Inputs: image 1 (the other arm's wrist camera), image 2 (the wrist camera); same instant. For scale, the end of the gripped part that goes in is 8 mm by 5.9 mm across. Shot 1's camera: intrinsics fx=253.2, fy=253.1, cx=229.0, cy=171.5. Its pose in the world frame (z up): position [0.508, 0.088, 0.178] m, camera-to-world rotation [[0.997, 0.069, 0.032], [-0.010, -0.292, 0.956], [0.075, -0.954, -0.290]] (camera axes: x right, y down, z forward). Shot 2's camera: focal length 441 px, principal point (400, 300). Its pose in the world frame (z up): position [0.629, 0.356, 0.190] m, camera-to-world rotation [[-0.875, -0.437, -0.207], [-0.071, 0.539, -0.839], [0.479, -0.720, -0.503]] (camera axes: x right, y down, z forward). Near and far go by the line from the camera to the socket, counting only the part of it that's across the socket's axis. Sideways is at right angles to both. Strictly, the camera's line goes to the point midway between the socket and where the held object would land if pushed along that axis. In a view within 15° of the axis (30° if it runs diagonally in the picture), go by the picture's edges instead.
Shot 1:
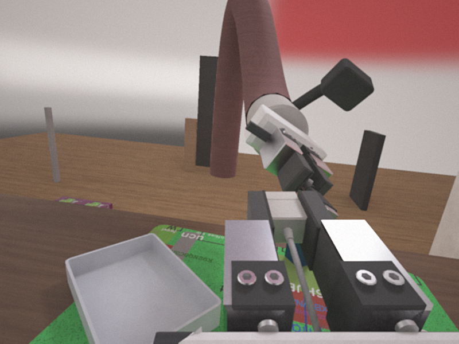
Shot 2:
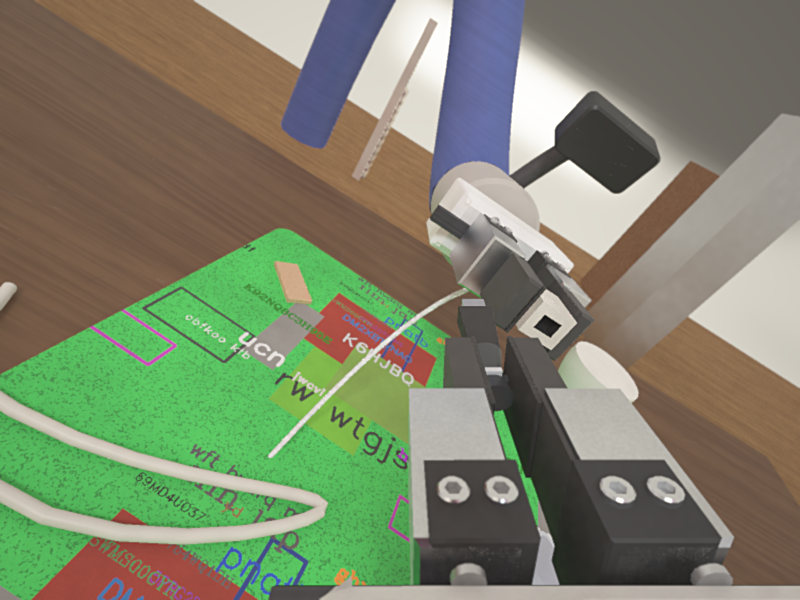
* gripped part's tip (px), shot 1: (330, 216)
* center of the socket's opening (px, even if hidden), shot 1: (278, 203)
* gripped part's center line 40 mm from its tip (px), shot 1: (307, 187)
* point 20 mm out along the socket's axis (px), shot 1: (272, 186)
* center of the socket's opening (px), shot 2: (547, 326)
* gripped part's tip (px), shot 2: (472, 305)
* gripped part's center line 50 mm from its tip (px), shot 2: (494, 397)
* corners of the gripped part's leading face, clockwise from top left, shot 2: (462, 298), (483, 298), (482, 312), (461, 312)
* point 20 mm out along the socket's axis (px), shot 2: (564, 354)
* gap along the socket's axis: 0.4 mm
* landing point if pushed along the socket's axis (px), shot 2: (471, 305)
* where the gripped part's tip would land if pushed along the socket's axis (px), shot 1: (330, 217)
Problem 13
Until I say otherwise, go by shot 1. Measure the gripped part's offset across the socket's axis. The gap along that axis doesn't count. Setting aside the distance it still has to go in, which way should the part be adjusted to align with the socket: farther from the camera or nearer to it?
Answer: Nearer
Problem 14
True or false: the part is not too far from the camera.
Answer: False
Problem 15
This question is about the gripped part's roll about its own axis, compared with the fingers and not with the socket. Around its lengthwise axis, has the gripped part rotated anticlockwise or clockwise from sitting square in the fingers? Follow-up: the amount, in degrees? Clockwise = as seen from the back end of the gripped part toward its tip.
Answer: 0°
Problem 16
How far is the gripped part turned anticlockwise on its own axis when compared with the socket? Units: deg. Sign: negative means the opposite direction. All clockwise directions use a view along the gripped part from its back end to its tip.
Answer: 33
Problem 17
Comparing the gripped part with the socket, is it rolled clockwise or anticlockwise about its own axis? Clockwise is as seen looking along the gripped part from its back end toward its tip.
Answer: anticlockwise
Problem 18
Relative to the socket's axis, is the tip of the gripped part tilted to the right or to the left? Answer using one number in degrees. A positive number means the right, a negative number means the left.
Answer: 3
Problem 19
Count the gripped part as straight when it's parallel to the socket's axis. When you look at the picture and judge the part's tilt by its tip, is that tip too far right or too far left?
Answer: The tip is too far right.
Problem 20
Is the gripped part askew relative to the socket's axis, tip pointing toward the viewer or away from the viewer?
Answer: toward
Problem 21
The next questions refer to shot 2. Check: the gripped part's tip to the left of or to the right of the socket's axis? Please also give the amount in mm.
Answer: left, 22.2 mm
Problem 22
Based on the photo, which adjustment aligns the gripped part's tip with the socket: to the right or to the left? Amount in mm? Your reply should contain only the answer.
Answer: right, 22.2 mm
